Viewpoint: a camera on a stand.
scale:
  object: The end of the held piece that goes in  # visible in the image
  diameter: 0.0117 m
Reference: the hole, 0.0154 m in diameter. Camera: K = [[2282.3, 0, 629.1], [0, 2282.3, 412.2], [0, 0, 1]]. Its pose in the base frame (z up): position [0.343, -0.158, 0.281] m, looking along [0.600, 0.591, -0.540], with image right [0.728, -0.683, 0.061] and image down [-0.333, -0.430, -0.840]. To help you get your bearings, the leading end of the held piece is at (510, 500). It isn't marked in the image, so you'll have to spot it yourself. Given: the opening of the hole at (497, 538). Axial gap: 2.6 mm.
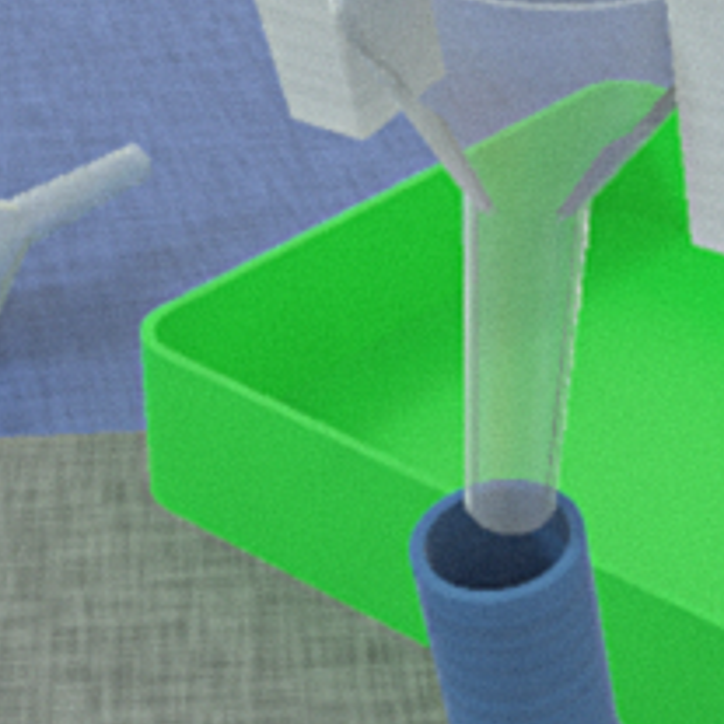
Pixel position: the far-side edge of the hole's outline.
(487, 490)

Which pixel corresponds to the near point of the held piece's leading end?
(516, 533)

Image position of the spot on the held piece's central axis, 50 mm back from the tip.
(531, 115)

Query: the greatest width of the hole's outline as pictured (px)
148 px

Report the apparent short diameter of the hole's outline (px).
100 px

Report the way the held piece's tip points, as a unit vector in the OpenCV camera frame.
[-0.07, 0.71, 0.70]

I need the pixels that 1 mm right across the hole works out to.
9.7

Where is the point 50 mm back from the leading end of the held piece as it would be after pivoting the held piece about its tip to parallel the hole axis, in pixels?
(432, 94)

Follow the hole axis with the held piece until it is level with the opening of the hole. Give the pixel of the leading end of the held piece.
(514, 518)

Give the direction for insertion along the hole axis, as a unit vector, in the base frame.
[0.21, -0.01, -0.98]

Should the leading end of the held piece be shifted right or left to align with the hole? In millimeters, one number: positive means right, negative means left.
-2

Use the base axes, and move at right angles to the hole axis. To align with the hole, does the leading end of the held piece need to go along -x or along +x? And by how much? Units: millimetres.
-x, 3 mm

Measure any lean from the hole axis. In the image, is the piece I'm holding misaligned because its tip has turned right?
No

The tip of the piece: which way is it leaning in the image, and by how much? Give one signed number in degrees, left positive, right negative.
9°

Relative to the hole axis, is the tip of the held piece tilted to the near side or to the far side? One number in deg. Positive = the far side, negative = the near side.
+6

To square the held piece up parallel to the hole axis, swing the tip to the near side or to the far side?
Near side

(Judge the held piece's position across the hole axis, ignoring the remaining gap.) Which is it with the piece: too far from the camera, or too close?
Too far from the camera, 3 mm.

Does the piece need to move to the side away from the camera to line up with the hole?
No

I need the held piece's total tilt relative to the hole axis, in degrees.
11°
